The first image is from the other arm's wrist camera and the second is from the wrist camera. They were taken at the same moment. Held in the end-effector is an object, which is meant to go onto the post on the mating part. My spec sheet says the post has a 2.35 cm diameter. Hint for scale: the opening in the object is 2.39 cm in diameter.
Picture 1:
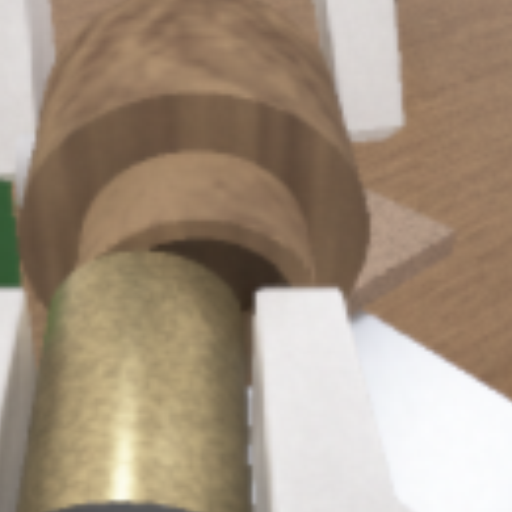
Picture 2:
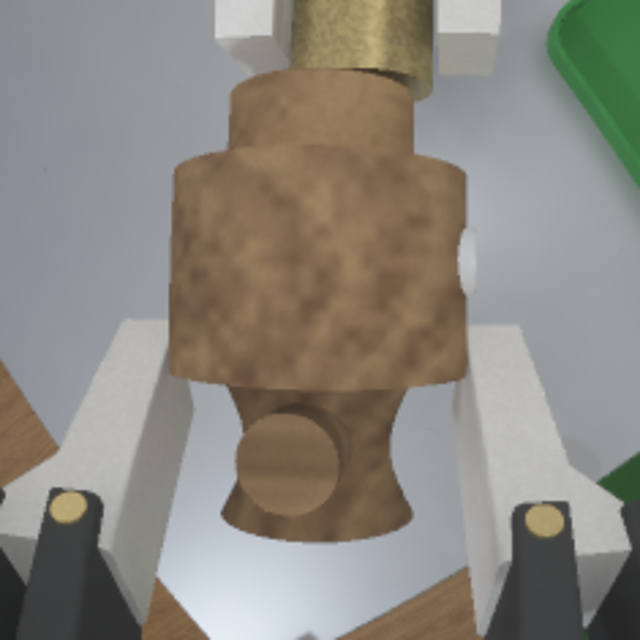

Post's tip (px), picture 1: x=145, y=328
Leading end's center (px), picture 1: x=196, y=316
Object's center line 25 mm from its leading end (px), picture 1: x=192, y=194
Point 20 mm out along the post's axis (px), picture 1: x=151, y=229
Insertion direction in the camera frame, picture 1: [0.00, 0.56, -0.83]
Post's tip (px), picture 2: x=360, y=89
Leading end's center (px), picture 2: x=322, y=97
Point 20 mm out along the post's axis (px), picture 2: x=356, y=211
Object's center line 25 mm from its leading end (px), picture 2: x=319, y=251
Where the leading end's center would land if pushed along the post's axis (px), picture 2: x=322, y=88
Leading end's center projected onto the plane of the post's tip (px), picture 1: x=196, y=324

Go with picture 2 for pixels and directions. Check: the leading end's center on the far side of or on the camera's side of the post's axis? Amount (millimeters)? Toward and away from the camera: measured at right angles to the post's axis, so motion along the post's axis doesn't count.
0.3 mm to the far side

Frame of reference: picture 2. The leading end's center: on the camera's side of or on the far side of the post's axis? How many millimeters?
0.3 mm to the far side

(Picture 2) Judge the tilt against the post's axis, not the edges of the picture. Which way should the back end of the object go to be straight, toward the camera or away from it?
Away from the camera, by 2°.

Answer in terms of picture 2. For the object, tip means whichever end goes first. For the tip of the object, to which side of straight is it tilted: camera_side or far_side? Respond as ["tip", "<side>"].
["tip", "far_side"]

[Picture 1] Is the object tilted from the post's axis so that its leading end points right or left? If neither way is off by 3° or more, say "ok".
ok
